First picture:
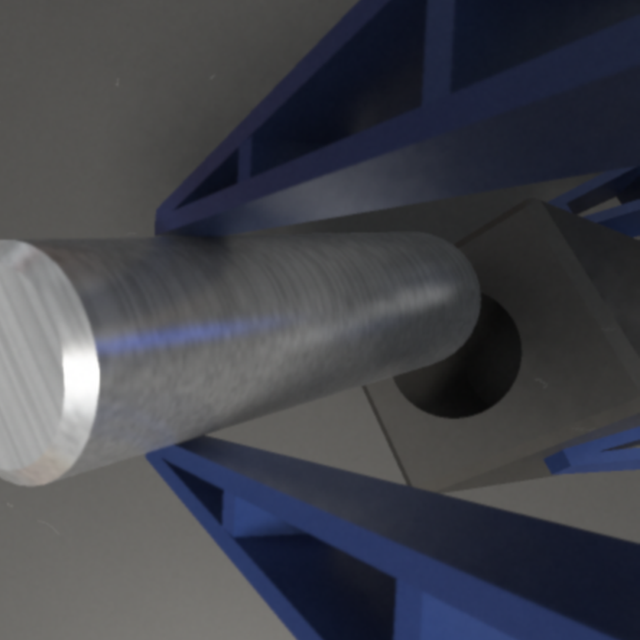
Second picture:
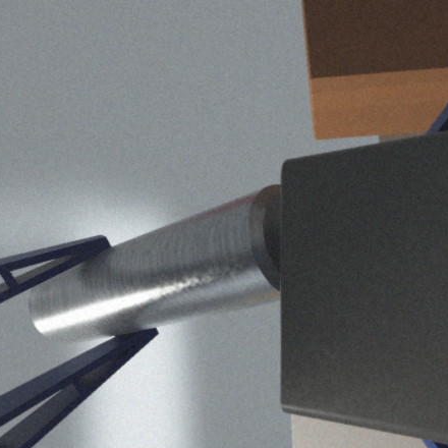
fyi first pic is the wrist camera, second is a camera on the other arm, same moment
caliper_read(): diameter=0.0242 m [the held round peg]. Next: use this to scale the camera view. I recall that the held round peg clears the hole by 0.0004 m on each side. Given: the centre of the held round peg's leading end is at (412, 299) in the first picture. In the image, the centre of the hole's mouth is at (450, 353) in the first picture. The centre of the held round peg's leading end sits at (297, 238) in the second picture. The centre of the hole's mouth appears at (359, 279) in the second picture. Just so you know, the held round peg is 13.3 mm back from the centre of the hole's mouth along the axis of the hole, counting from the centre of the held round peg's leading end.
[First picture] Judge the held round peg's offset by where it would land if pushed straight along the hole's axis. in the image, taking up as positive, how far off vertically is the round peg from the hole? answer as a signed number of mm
+9.0 mm
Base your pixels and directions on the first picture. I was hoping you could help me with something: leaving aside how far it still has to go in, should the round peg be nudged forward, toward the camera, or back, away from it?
forward
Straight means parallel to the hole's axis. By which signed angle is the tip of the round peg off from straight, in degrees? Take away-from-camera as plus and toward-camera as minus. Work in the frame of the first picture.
+6°
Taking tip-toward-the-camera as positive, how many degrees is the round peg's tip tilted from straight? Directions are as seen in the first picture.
-6 degrees
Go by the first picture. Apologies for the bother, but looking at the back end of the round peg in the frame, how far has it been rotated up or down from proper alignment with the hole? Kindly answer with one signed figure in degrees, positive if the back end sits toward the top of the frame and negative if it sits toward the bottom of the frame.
-8°
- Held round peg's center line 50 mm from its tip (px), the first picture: (259, 324)
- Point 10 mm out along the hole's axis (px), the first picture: (424, 350)
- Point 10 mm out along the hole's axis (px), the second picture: (320, 280)
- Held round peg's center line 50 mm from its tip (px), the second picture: (154, 280)
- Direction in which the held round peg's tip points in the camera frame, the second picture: [0.79, -0.15, -0.59]
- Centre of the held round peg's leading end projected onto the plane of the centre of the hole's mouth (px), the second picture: (349, 235)
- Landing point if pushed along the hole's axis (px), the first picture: (447, 305)
